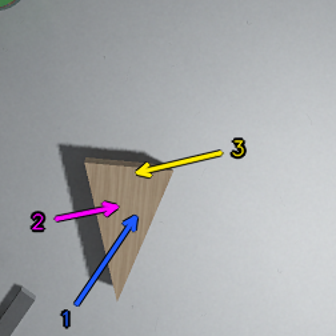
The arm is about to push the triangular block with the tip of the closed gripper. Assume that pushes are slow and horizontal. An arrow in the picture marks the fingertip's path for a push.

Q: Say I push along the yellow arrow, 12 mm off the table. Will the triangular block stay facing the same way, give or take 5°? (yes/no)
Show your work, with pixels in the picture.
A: The push goes from (220, 153) to (138, 172).
In the picture, it goes mostly left.
The center of mass is at (124, 207).
The push's line passes above the center of mass.
Pushing left, above the center of mass, turns it counterclockwise.
Answer: no
